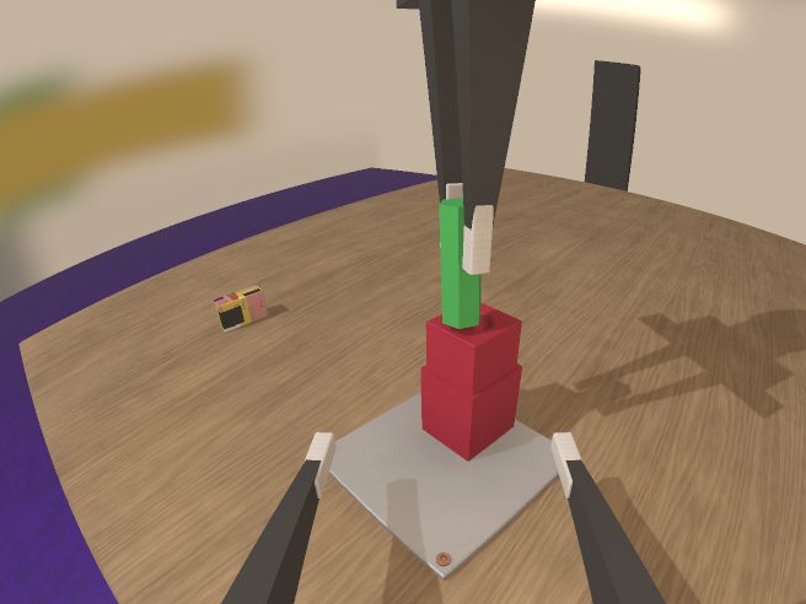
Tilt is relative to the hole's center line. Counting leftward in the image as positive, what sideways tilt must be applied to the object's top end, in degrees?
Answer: -2°
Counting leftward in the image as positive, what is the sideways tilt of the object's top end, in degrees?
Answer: 2°
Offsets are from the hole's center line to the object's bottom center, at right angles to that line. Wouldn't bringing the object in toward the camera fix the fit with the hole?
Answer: No
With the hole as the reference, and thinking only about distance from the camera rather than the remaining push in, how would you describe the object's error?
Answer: Closer to the camera than the target
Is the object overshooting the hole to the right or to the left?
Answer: left
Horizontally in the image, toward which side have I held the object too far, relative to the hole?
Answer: The left.
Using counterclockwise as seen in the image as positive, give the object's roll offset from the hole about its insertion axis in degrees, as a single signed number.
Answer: -24
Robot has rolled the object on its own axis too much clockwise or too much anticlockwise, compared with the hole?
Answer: clockwise
